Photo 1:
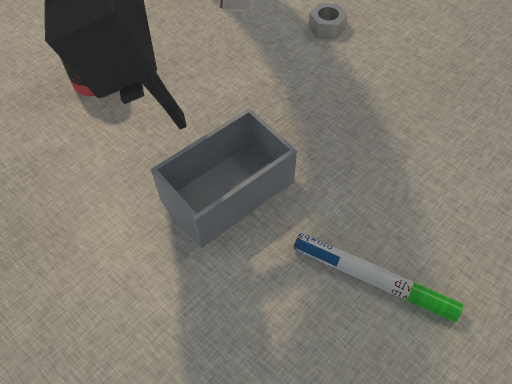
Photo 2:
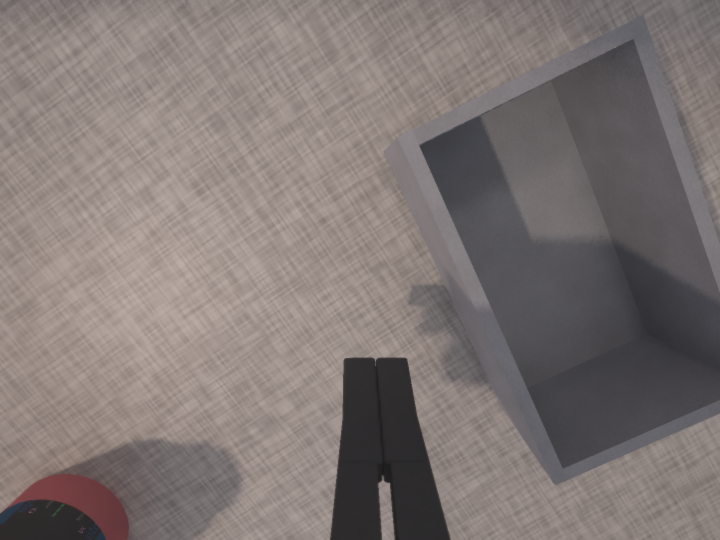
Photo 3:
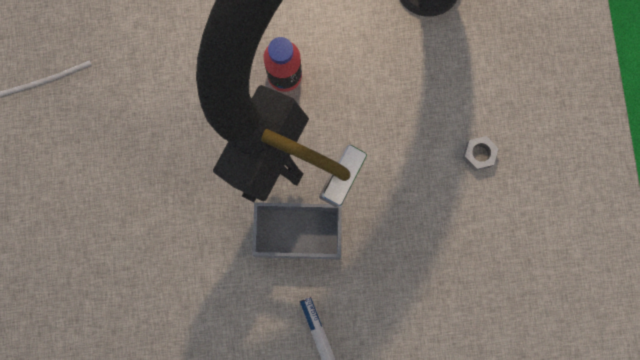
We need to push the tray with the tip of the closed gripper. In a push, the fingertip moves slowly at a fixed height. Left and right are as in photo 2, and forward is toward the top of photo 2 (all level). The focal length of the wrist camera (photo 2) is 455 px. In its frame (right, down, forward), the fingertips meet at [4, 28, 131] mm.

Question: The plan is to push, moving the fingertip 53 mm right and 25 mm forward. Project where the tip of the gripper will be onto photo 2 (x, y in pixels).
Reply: [563, 279]

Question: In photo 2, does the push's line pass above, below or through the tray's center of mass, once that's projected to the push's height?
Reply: Through it

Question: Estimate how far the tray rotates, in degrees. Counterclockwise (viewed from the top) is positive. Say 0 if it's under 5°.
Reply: 0

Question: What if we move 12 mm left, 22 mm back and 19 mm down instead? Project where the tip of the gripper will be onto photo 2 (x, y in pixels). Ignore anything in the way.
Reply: [336, 407]

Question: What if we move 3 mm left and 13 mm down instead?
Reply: [364, 351]

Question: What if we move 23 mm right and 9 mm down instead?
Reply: [447, 354]
